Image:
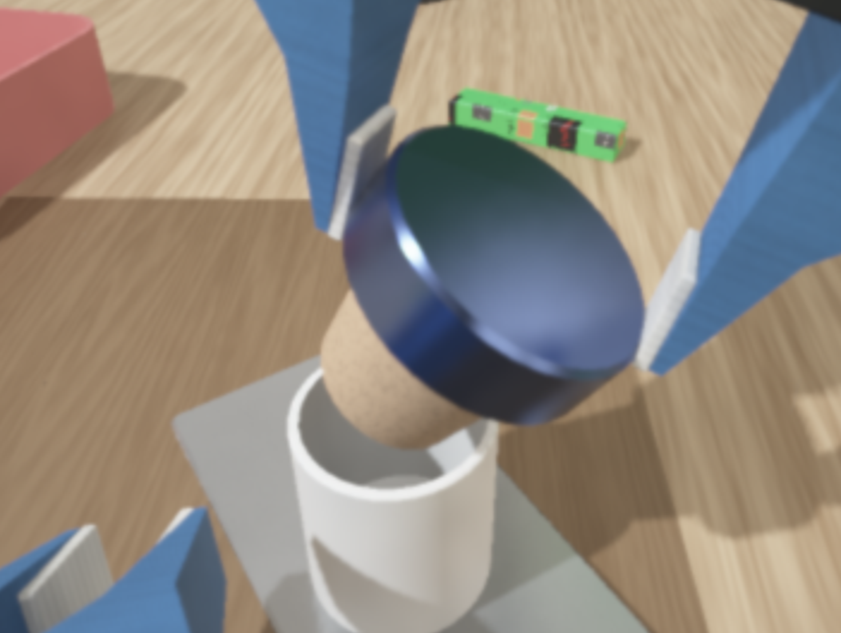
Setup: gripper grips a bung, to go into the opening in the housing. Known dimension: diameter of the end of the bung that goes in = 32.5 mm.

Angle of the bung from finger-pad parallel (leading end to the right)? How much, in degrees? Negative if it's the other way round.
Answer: -19.3
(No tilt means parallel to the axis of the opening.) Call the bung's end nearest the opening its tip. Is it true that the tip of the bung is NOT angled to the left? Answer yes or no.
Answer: no
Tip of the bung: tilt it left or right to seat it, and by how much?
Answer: Right by 31.0°
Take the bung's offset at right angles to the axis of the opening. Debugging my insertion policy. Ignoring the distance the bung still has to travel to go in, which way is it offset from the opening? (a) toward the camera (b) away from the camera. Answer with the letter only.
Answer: b
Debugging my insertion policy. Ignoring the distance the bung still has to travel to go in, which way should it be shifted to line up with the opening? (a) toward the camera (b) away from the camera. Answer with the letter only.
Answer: a
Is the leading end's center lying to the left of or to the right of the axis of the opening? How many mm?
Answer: 0 mm
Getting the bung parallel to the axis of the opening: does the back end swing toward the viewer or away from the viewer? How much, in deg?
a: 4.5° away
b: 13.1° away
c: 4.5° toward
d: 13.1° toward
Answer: b
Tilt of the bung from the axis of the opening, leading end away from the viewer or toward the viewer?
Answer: away
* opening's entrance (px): (394, 410)
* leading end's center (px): (394, 375)
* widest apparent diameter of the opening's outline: 192 px
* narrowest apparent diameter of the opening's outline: 142 px
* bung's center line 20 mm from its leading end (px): (457, 309)
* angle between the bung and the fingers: 19.3°
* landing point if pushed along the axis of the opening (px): (396, 406)
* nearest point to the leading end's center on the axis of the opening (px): (392, 378)
